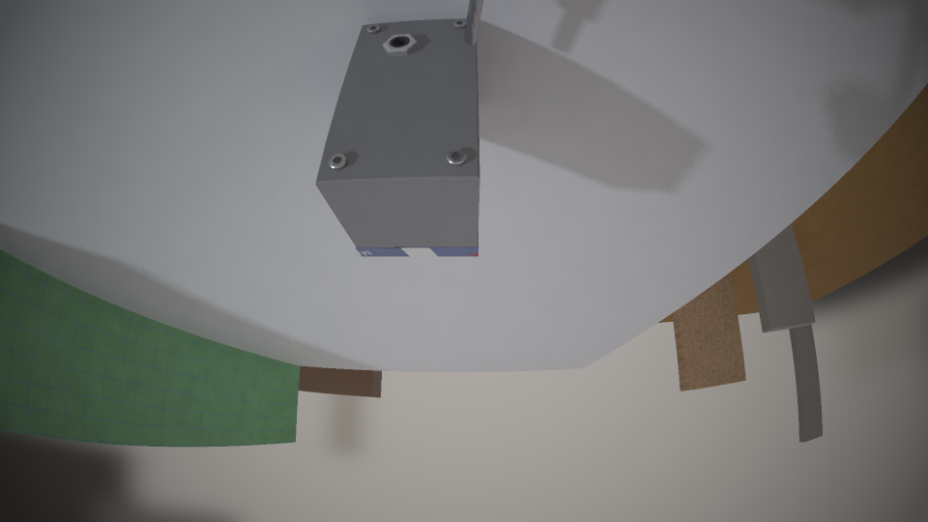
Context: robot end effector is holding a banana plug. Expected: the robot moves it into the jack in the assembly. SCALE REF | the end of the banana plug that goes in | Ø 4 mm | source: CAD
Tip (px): (469,42)
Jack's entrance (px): (399,41)
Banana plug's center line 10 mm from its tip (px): (473,16)
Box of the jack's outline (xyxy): [392, 37, 407, 46]
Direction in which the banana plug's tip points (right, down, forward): [-0.11, 0.34, 0.93]
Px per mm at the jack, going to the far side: 1.7
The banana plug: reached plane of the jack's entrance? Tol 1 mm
Yes
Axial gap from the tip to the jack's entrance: 0.3 mm
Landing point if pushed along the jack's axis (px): (469,42)
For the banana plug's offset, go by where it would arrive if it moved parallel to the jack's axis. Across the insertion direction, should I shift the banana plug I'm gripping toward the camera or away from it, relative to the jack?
I should shift it away from the camera.
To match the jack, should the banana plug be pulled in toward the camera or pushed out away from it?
Pushed out
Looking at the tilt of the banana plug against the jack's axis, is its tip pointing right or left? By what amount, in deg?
7° left
